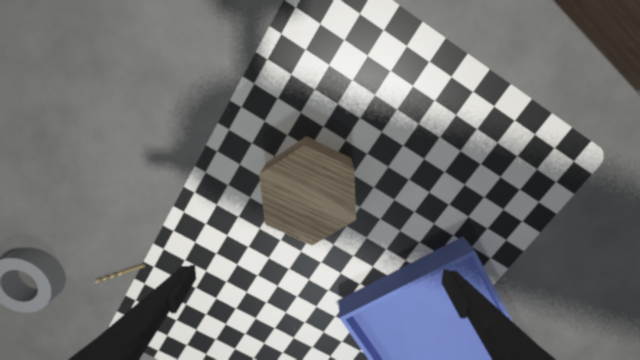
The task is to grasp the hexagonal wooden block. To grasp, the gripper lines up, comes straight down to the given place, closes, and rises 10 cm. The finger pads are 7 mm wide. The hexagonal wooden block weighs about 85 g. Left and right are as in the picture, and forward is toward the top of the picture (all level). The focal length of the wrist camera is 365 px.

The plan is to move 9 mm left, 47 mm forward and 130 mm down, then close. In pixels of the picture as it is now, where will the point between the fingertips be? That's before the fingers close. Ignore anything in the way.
(308, 123)

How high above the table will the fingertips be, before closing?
19 mm

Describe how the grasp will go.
The fingers miss it, and close on air.
